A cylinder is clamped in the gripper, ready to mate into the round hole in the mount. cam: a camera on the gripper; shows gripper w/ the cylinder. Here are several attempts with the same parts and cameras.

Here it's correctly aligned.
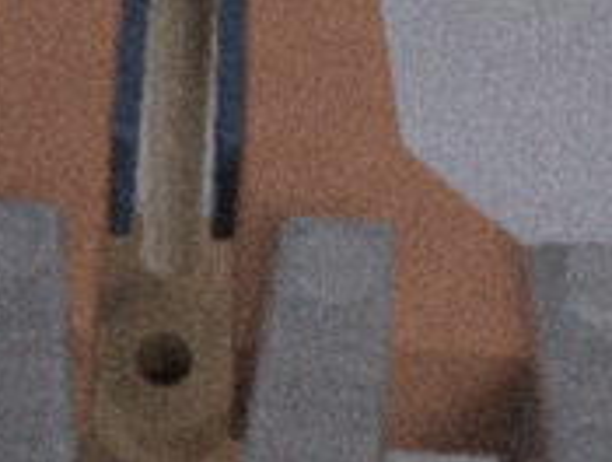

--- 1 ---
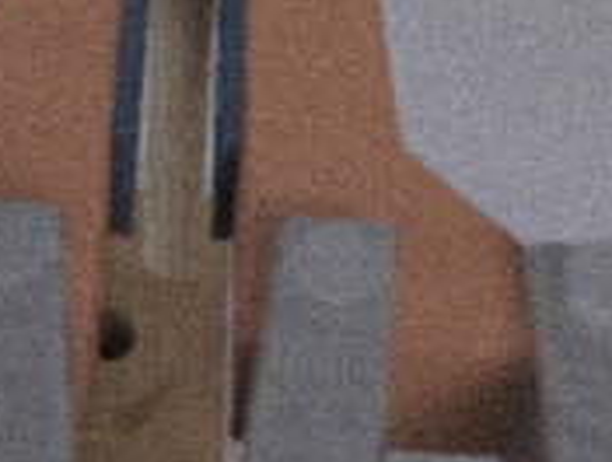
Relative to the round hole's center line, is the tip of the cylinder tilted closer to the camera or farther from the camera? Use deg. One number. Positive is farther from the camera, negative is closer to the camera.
-1
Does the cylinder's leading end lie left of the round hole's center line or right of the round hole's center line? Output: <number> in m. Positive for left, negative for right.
-0.0044
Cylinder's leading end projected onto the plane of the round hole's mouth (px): (145, 356)

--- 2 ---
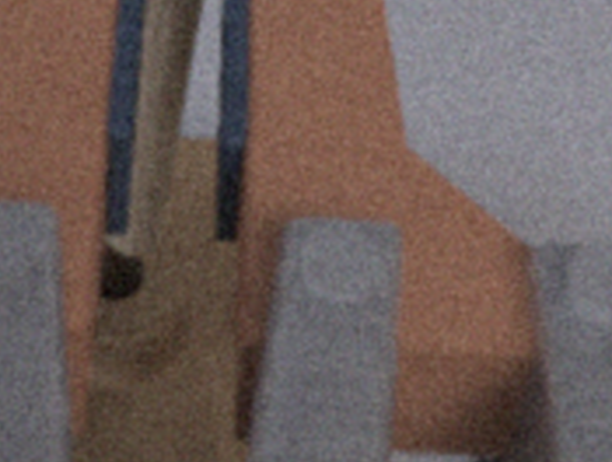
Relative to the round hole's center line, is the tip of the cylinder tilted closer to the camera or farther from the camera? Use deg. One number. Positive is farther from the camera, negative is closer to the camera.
3
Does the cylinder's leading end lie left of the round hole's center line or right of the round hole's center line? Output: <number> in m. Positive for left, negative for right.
-0.0017
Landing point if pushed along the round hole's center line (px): (132, 268)

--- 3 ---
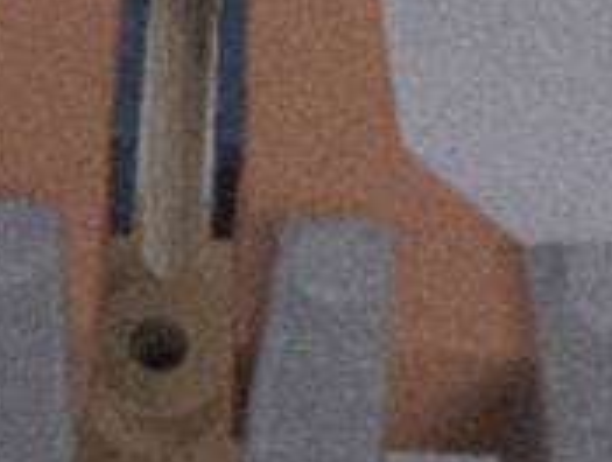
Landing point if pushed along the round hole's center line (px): (158, 340)
